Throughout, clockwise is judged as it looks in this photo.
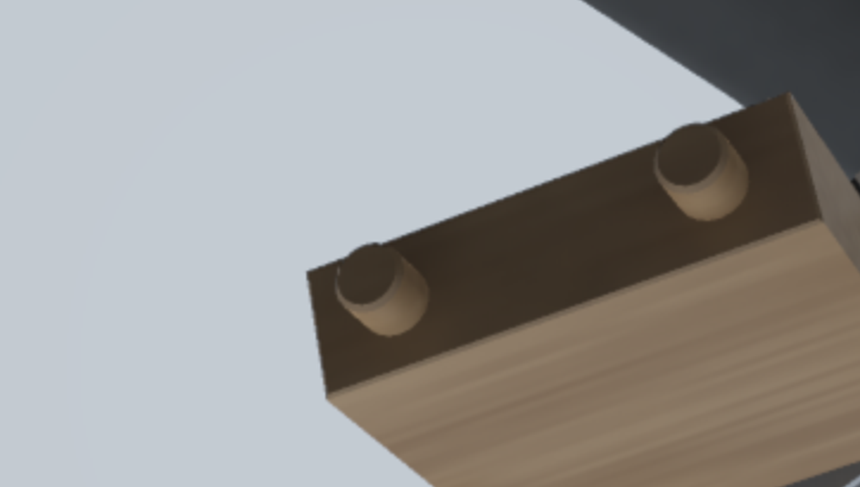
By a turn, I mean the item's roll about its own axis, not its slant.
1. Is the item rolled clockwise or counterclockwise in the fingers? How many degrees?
17 degrees clockwise
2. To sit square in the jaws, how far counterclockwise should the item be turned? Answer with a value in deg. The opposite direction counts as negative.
17
